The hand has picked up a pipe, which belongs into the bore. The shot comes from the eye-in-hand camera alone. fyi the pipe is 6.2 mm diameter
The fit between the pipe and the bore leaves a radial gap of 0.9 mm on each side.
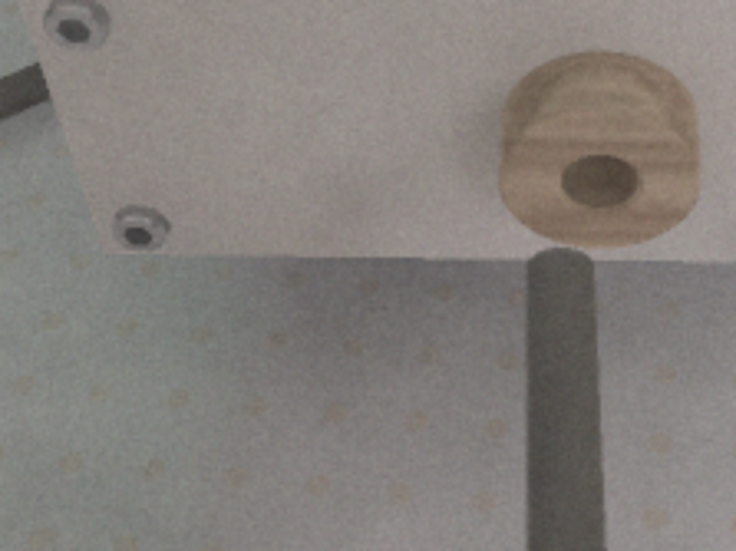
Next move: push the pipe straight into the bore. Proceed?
No. Swing the pipe's tail end 2° left and 3° toward the camera, pivoting on its tip. Move the pipe 3.7 mm right and 6.6 mm away from the camera. Then guide it straight in.
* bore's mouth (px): (599, 185)
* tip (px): (560, 268)
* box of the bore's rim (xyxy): [560, 158, 638, 211]
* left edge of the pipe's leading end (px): (526, 268)
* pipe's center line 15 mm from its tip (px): (563, 415)
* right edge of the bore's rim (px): (638, 185)
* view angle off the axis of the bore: 48°
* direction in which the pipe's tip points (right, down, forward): [-0.02, -0.71, 0.70]
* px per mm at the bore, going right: 9.9
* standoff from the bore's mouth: 16.2 mm
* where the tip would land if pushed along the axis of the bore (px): (563, 139)
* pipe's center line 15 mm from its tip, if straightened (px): (556, 410)
